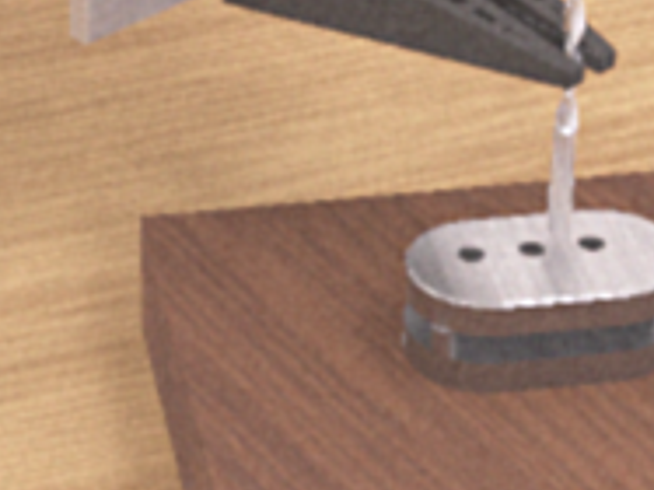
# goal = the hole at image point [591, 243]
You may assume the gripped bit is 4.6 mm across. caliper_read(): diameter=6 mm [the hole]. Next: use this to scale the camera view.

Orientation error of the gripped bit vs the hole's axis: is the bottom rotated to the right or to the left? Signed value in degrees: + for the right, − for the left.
0
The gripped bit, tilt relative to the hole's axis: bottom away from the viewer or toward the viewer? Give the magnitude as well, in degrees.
0°
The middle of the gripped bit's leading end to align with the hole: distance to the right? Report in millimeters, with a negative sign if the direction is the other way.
7.0
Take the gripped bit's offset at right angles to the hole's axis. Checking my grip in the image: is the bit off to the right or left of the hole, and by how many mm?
Left, 7.0 mm
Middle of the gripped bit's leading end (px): (558, 231)
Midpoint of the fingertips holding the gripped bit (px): (593, 70)
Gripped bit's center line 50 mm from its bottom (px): (572, 21)
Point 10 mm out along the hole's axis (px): (594, 203)
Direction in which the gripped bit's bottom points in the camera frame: [0.05, 0.87, 0.49]
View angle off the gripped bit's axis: 57°
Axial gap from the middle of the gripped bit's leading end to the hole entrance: 2.4 mm
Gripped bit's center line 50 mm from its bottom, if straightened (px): (572, 21)
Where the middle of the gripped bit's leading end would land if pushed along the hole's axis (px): (557, 241)
